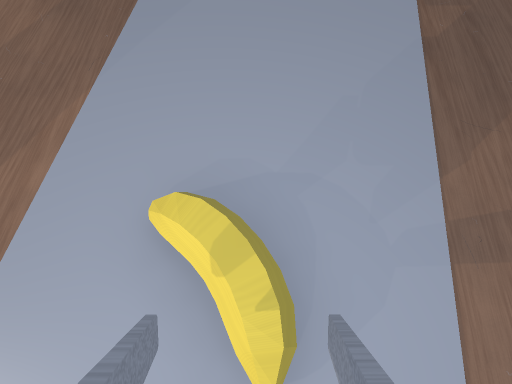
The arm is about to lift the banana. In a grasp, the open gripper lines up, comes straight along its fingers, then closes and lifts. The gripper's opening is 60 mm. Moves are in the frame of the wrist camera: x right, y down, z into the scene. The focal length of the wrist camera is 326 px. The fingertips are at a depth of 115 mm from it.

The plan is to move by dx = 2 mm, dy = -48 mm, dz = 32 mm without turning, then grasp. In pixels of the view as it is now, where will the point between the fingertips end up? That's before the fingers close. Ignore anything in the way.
(249, 193)

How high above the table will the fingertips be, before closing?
42 mm

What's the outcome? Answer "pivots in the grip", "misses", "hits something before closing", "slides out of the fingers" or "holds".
misses

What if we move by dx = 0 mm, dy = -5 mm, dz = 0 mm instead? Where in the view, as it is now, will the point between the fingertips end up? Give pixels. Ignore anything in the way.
(243, 315)

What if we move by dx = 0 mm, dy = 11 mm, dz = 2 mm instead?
(243, 358)
